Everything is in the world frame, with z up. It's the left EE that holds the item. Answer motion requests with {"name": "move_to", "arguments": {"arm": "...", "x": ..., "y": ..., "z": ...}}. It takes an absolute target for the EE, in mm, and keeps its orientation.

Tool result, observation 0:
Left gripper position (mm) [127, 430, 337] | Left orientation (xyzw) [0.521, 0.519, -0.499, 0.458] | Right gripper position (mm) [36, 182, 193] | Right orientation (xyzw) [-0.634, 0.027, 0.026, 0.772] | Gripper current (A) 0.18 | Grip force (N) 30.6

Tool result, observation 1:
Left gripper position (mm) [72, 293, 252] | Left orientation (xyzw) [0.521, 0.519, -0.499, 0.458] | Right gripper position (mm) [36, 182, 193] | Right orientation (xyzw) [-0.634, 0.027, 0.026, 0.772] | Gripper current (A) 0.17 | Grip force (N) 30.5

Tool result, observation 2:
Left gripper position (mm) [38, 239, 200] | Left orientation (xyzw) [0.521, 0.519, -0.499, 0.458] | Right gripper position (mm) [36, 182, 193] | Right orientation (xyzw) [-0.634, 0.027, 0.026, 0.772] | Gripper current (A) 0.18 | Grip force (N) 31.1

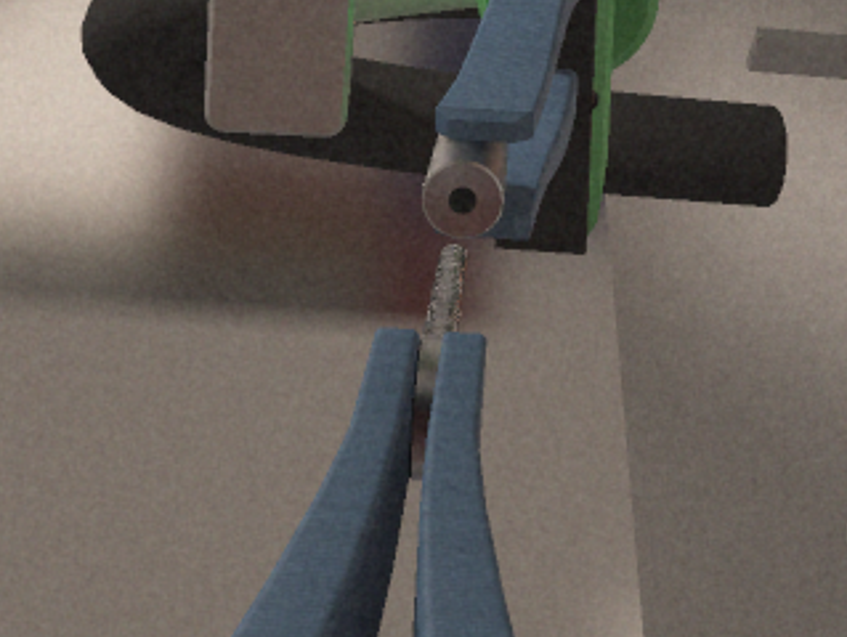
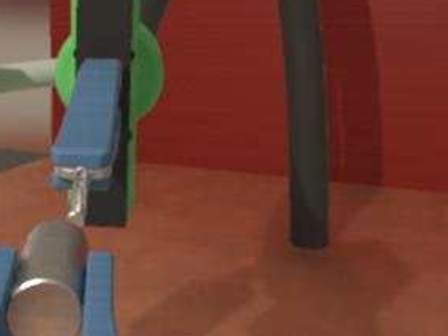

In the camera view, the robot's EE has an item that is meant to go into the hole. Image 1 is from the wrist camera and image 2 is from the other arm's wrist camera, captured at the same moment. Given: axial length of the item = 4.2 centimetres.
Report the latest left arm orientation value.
[0.521, 0.519, -0.499, 0.458]
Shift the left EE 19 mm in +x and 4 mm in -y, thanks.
{"name": "move_to", "arguments": {"arm": "left", "x": 57, "y": 235, "z": 200}}
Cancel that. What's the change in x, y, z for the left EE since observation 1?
[-34, -54, -52]
